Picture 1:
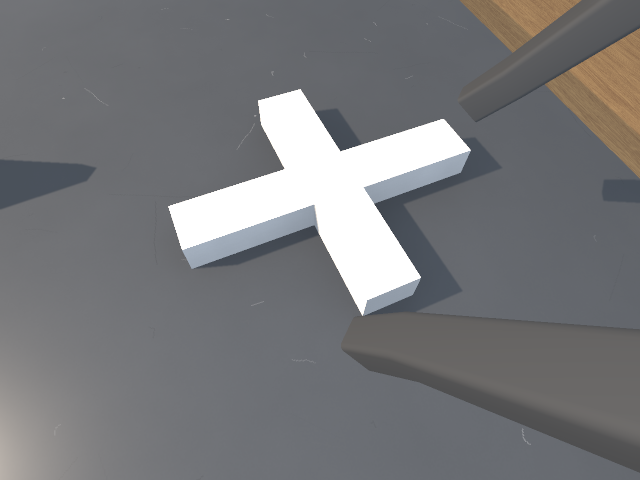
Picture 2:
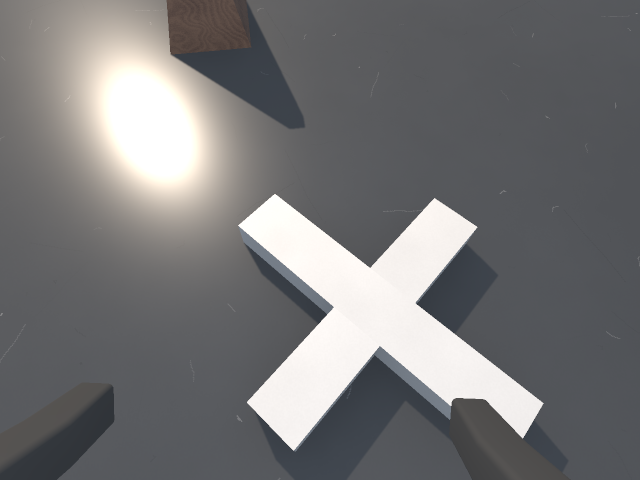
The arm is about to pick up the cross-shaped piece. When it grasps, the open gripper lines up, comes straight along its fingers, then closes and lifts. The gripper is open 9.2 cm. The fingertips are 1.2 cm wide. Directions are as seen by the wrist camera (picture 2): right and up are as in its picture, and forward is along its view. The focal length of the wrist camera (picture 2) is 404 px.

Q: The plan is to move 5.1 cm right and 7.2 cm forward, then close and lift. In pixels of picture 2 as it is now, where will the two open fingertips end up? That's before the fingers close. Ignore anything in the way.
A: [307, 339] and [511, 347]

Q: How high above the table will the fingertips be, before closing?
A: 0.1 cm

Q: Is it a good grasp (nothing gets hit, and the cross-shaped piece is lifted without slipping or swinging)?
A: No.

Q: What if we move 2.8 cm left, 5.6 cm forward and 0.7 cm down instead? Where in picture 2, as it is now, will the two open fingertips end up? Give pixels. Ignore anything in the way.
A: [114, 367] and [337, 376]

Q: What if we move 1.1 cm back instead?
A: [91, 422] and [464, 437]
